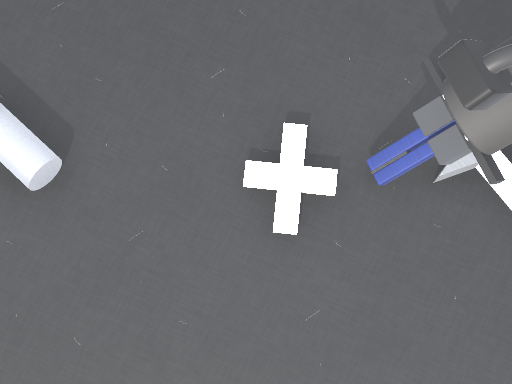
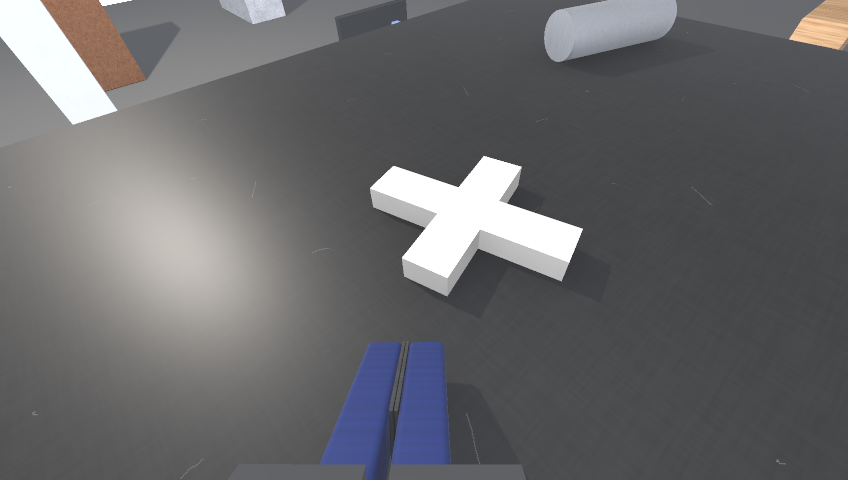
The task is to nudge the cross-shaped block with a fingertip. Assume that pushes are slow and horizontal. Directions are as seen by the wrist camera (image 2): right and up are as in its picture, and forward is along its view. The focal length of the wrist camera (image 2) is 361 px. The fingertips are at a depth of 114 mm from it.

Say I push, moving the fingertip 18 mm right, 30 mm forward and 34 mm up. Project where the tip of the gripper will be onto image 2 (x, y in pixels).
[454, 249]

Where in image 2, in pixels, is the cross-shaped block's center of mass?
[467, 217]

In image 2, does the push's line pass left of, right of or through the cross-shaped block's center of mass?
Through it

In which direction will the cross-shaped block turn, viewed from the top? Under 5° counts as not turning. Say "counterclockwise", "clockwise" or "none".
none

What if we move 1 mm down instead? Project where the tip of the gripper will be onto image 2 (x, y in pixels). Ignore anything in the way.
[406, 360]

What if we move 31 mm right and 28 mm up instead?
[503, 271]
